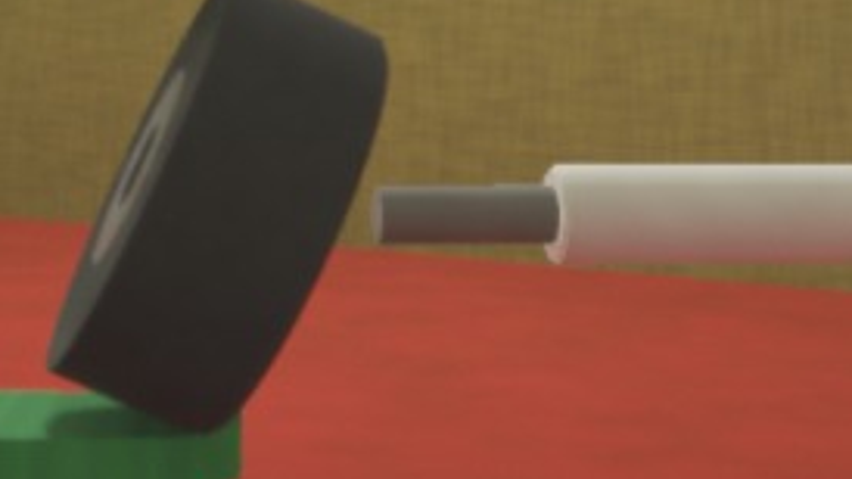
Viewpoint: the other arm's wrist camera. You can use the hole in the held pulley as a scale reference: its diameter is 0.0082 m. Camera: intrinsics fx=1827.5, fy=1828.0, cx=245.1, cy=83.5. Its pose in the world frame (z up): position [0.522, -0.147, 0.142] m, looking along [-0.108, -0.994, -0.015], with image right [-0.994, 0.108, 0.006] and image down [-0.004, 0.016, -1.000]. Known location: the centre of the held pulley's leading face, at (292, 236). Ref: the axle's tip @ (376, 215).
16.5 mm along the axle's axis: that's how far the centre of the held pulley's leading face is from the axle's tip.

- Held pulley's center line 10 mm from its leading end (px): (190, 189)
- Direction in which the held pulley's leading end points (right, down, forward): [0.90, 0.42, 0.12]
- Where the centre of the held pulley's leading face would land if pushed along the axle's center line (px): (475, 235)
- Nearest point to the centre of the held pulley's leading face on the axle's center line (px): (235, 215)

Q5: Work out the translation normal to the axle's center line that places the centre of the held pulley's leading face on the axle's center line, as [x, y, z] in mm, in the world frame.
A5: [0.0, -49.0, -2.4]

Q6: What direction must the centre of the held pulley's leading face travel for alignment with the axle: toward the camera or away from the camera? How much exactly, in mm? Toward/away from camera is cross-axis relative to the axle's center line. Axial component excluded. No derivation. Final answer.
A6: 49.1 mm away

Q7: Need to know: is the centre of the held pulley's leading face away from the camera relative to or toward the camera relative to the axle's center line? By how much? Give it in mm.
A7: 49.1 mm toward

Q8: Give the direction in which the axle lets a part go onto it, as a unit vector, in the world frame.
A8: [-1.00, 0.00, 0.00]

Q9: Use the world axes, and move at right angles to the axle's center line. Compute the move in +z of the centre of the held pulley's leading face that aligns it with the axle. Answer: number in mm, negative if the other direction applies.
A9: -2.4

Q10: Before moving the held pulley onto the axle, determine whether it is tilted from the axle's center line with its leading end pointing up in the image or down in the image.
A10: Down

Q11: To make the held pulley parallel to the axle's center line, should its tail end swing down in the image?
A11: Yes

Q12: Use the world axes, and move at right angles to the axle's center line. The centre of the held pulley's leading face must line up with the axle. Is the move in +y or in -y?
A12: -y

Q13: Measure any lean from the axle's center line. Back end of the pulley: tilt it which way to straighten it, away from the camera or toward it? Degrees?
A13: Away from the camera, 3.5°

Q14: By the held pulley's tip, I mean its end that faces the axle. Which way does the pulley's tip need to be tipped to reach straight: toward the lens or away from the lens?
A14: Toward the lens, by 3.5°.

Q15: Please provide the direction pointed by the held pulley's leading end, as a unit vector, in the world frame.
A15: [-0.91, -0.02, -0.42]
